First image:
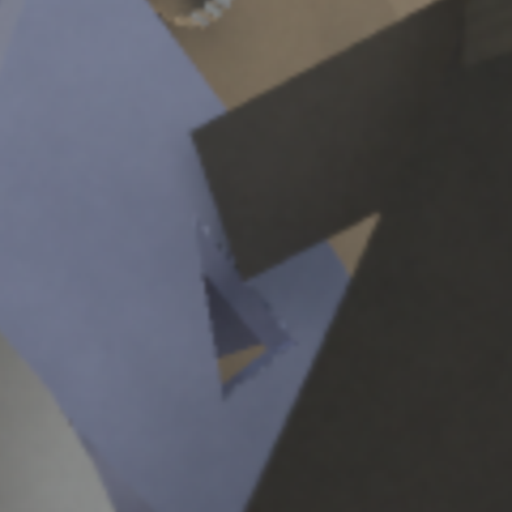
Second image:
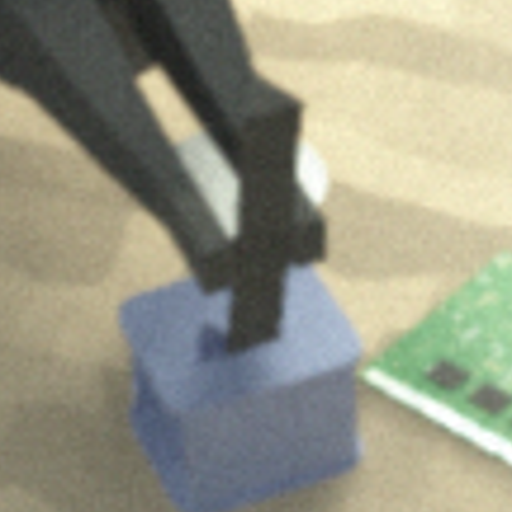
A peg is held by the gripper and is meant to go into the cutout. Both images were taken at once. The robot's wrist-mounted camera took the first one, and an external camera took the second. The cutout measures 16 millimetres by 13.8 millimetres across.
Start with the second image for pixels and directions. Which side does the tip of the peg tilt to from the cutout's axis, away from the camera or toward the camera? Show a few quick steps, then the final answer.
If it were straight, the peg would be seen about 47° from end-on
It's seen about 36° from end-on
Its tail end leans 47 - 36 = 11° toward the camera, so its tip points away from the camera
=> away
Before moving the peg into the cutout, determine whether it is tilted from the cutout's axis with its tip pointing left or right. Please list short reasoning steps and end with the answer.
Tip at [246, 335]
50 mm back along its center line: [257, 207]
If it were straight, that would be at [237, 178]
The difference has a component of 17.2 px right
At about 4.41 px/mm, that's 17.2 / 4.41 = 3.9 mm
Its tail end leans asin(3.9 / 50) = 4° that way, so its tip points left
=> left
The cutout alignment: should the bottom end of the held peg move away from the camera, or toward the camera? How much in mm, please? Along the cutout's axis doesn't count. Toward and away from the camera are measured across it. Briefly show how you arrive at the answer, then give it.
The second image: tip at [246, 335], cutout at [217, 344]
The first image: tip at [238, 221], cutout at [239, 317]
Let g be the gap along the axis, d the offset away from the second image's camera, and s the offset to the right in the second image
s ≈ 7.3 mm
In the second image it looks 1.5 mm out along the axis: 0.73 g + 0.69 d - 0.01 s = 1.5
In the first image it looks 2.7 mm out along the axis: 0.89 g - 0.43 d - 0.14 s = 2.7
Solving: g = 3.5 mm, d = -1.4 mm
=> 1.4 mm away
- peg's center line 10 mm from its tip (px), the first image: [342, 167]
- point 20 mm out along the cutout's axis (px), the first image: [450, 244]
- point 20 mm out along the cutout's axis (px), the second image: [213, 284]
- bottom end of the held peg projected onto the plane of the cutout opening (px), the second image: [247, 346]
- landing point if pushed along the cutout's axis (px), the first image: [203, 234]
